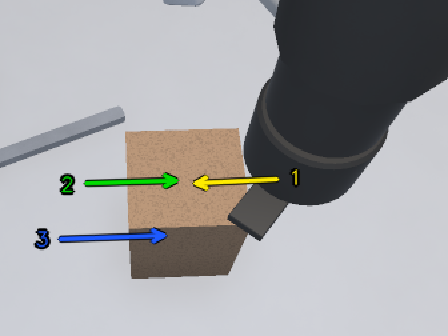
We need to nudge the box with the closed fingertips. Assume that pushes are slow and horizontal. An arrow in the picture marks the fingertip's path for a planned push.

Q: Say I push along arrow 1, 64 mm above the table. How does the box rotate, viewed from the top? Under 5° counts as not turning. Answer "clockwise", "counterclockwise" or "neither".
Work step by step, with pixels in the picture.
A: The push goes from (276, 179) to (195, 183).
In the picture, it goes mostly left.
The center of mass is at (180, 209). Projected to the push's height, it's at (182, 199).
The push's line passes above the center of mass.
Pushing left, above the center of mass, turns it counterclockwise.
Answer: counterclockwise
